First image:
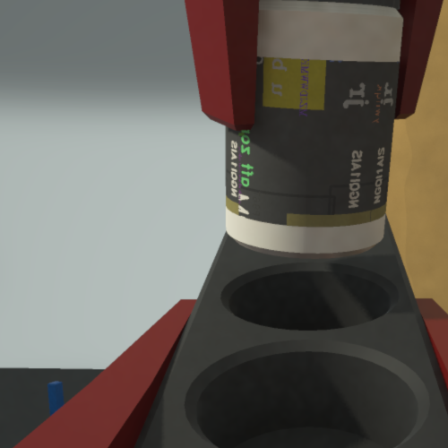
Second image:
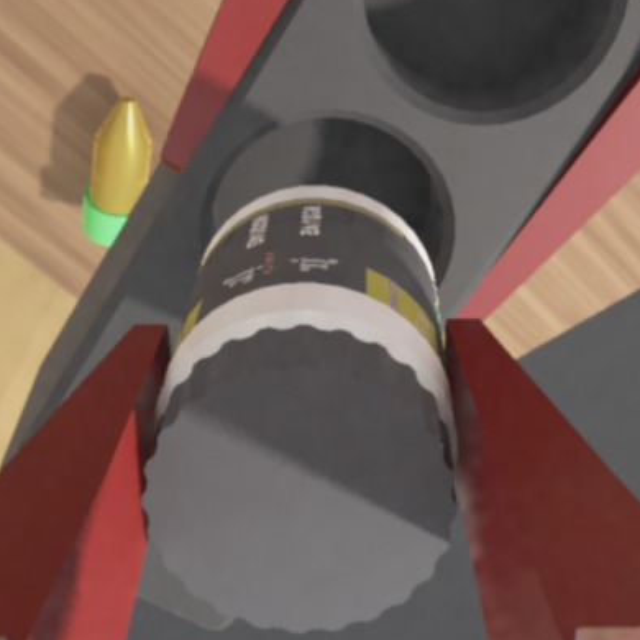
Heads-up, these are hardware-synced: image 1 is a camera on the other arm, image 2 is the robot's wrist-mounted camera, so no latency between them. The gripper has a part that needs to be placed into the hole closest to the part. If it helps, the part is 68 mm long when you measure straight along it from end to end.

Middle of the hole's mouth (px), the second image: (327,235)
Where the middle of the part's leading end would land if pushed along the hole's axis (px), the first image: (305,283)
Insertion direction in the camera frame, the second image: [-0.02, -0.43, 0.90]
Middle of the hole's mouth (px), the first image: (309,292)
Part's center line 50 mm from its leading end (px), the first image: (313,33)
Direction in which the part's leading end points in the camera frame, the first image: [-0.04, 0.92, 0.39]
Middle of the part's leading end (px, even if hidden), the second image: (316,295)
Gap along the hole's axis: 13 mm
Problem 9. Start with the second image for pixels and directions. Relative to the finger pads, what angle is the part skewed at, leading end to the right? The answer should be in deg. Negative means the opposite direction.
1.7
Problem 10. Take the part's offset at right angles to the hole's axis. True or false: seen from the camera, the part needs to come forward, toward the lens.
True
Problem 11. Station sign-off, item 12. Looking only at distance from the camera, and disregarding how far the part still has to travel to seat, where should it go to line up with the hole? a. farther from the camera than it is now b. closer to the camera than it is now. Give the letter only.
b
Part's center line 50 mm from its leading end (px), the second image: (304,435)
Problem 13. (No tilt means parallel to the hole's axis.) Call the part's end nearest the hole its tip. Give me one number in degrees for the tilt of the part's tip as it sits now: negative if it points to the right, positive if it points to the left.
-3.4°
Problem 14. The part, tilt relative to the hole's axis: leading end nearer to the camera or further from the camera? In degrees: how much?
Further, 0.4 deg
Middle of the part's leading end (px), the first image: (304,237)
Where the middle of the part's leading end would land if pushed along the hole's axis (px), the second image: (314,267)
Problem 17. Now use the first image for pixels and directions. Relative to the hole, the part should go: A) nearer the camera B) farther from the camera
A
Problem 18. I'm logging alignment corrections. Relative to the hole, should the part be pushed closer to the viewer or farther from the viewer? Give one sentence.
It should be pushed closer to the viewer.
